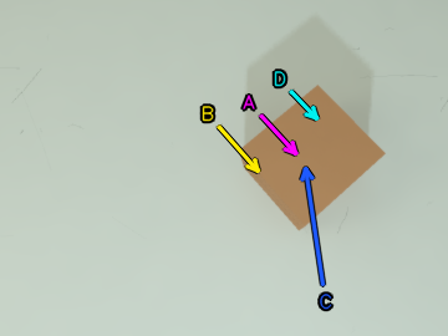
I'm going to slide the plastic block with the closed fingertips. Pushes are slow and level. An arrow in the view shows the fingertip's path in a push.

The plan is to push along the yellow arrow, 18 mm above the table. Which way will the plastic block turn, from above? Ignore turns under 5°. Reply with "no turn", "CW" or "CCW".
CCW
